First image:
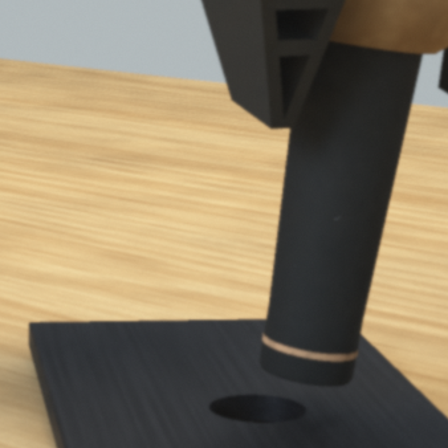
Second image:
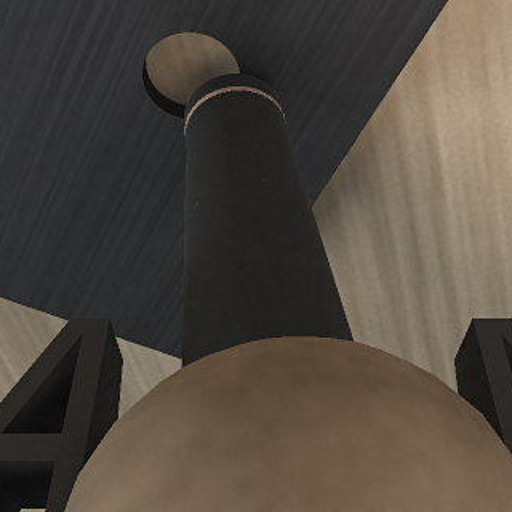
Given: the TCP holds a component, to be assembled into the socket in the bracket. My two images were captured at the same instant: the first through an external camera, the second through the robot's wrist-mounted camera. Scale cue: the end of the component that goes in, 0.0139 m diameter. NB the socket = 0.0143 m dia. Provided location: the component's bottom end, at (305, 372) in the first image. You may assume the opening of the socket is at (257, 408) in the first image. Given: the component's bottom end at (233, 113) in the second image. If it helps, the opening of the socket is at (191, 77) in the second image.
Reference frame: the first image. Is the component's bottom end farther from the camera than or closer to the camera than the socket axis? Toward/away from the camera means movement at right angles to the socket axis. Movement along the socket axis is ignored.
Farther
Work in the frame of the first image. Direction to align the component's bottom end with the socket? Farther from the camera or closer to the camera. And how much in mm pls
Closer, 2 mm
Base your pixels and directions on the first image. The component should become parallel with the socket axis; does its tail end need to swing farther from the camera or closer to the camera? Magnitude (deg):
Closer, 1.1 degrees
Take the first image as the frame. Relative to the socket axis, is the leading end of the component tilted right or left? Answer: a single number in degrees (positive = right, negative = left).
-7.5
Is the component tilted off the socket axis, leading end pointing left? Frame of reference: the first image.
Yes
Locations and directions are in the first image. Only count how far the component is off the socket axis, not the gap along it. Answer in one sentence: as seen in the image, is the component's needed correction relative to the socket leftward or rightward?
Its needed correction is leftward.
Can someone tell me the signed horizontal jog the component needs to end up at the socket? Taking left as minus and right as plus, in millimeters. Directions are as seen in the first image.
-7 mm
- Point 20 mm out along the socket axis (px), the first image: (261, 274)
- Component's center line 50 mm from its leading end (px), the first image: (363, 34)
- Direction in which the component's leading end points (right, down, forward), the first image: [-0.15, 0.98, 0.16]
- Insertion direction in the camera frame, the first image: [-0.02, 0.99, 0.17]
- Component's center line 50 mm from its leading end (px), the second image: (278, 423)
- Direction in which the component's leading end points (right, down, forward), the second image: [-0.11, -0.57, 0.81]
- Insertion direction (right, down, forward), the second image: [0.00, -0.52, 0.85]
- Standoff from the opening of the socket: 5 mm
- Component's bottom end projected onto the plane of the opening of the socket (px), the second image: (234, 95)
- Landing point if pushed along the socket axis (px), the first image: (304, 407)
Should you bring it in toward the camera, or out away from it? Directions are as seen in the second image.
In toward the camera
